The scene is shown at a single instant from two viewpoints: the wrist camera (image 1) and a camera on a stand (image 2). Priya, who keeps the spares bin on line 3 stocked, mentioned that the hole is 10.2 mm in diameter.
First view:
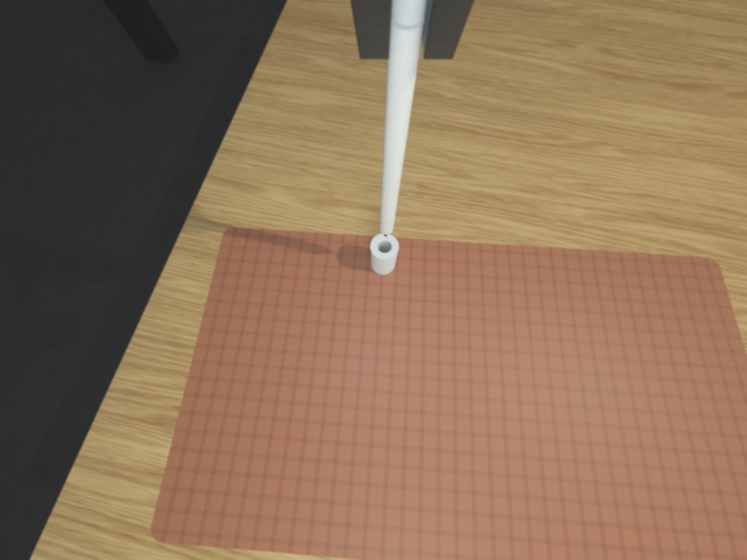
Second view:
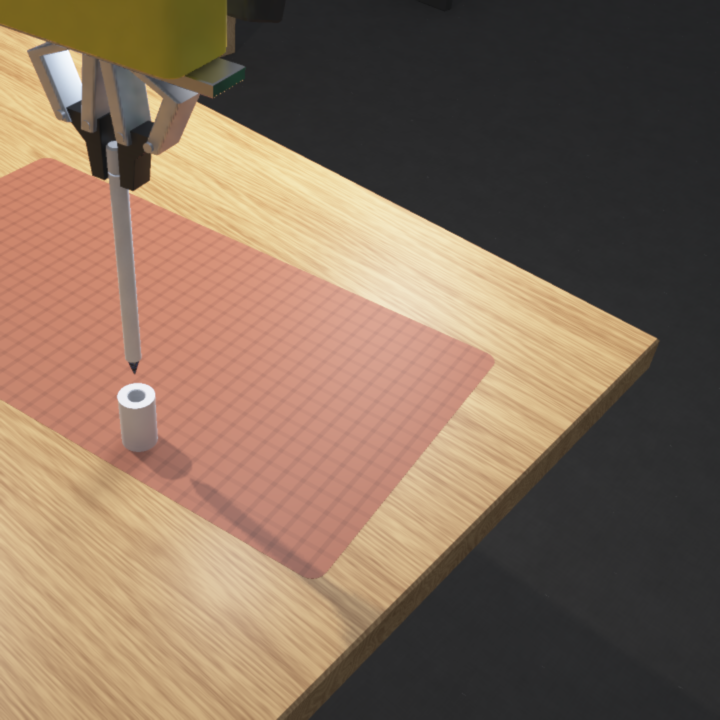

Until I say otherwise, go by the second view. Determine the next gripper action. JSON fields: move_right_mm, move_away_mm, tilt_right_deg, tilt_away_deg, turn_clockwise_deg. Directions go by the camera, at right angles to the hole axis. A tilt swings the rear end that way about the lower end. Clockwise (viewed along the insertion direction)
{"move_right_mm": 0.0, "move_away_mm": -0.1, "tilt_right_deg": 0, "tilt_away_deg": 0, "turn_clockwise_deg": 0}
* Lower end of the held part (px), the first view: [385, 236]
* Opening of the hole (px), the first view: [384, 246]
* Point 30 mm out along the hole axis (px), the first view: [386, 226]
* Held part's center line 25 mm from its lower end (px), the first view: [387, 218]
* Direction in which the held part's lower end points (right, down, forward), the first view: [0.00, 0.29, 0.96]
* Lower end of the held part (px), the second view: [134, 374]
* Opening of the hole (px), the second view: [136, 395]
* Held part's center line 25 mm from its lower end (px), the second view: [131, 339]
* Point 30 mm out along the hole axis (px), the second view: [133, 355]
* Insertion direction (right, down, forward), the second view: [-0.10, 0.76, 0.65]
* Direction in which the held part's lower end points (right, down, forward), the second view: [-0.10, 0.76, 0.65]
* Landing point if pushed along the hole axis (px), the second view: [136, 395]
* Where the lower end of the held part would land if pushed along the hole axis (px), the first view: [384, 246]
